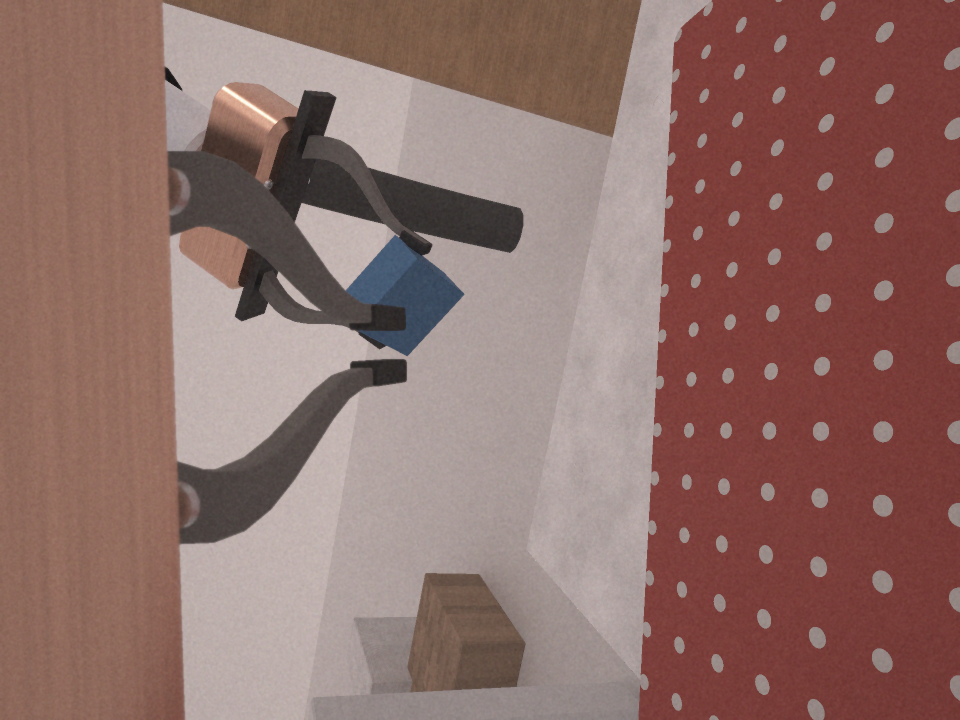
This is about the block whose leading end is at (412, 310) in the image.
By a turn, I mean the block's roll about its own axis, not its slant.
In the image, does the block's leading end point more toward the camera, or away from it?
Toward
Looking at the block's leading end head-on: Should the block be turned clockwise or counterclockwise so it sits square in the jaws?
Counterclockwise
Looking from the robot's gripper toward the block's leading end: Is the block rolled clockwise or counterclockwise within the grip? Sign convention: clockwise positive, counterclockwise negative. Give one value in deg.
-24
